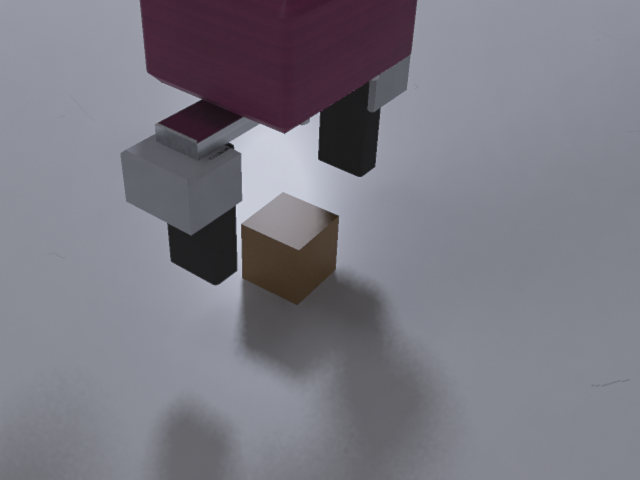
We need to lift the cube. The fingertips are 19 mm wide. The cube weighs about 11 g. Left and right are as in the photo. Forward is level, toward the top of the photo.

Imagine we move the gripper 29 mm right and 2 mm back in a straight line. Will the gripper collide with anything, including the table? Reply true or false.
false
